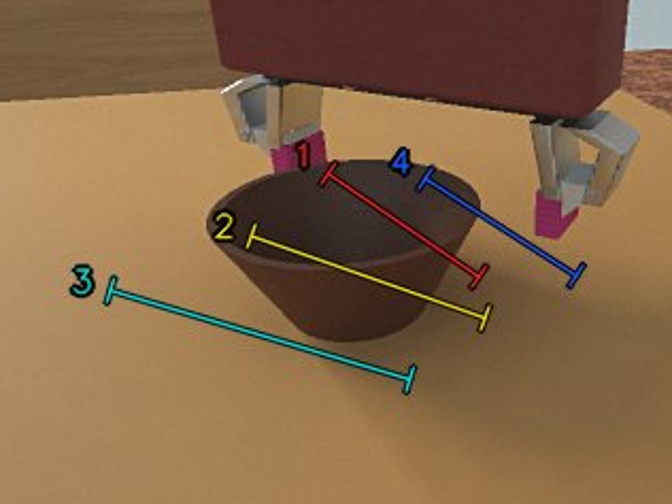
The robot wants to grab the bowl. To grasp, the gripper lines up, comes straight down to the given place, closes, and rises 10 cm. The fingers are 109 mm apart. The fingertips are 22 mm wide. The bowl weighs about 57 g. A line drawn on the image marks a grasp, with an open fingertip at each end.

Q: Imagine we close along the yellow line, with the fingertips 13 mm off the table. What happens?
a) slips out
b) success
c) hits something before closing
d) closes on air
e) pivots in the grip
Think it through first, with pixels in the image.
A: Open fingertips: [251, 236] and [485, 318]
Way in: clear.
The fingers overlap it by 26 mm from their tips.
Width at the pads: 87 mm
Once gripped, the pads press on it about 5° from head-on.
Weight: about 57 g
Center of mass: [354, 260], 1 mm horizontally from the middle of where it's gripped
The pads can hold that.
Answer: b
